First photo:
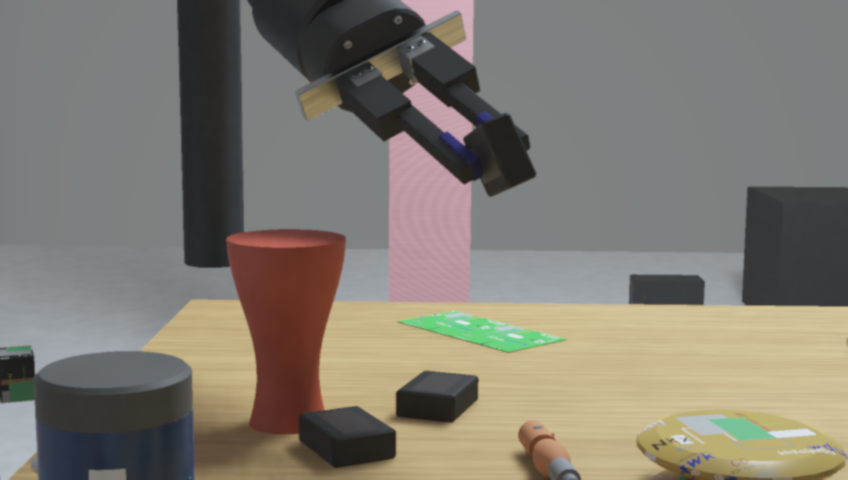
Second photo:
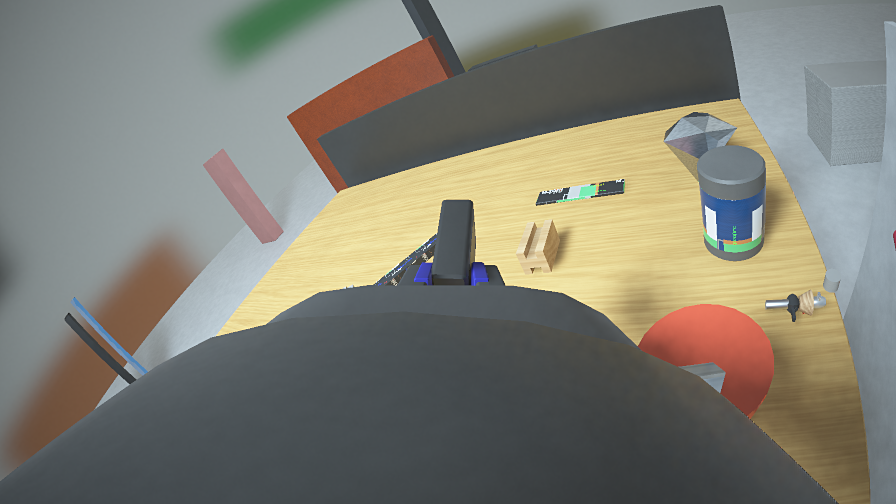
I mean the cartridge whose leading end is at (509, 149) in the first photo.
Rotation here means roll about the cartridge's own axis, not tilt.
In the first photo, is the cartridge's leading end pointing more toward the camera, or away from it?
Toward
